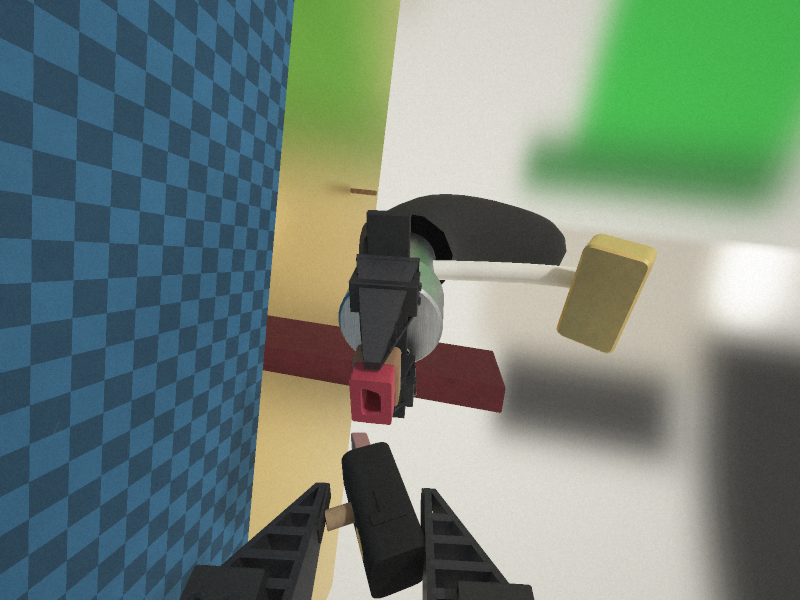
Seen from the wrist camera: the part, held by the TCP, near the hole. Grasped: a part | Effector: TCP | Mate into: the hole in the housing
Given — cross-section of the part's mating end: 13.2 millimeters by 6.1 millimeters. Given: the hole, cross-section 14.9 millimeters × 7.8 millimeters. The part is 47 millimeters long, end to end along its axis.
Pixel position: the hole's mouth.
[370, 402]
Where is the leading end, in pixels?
[359, 442]
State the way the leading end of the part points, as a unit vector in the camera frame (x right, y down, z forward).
[-0.33, -0.48, 0.81]
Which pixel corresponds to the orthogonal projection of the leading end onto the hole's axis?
[358, 451]
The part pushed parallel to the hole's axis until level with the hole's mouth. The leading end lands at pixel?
[371, 394]
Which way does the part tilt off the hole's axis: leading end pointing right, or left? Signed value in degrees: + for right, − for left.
-25
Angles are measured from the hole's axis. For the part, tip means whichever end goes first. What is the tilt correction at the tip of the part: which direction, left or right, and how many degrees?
Right, 25°
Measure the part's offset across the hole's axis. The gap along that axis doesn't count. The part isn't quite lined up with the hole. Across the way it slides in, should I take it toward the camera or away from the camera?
away
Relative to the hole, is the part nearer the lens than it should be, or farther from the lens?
Nearer
